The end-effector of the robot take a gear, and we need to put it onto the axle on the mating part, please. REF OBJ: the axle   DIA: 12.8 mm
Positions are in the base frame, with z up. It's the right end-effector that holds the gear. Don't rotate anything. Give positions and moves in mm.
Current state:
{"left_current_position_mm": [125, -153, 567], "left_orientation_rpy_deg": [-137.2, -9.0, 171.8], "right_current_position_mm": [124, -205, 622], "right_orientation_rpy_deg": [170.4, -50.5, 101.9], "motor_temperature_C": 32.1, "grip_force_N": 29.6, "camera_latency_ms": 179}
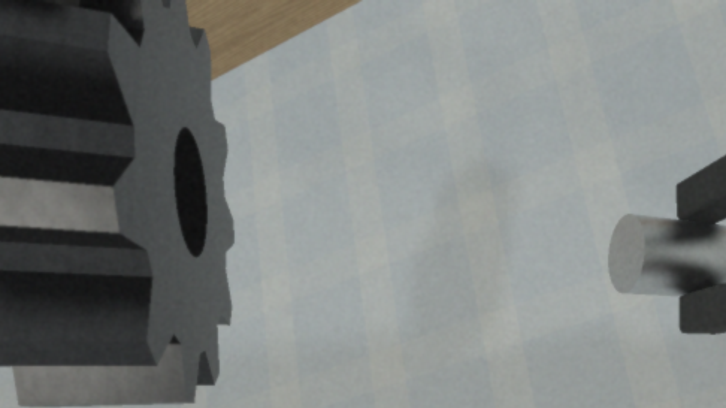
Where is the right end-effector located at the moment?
[124, -205, 622]
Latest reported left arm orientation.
[-137.2, -9.0, 171.8]
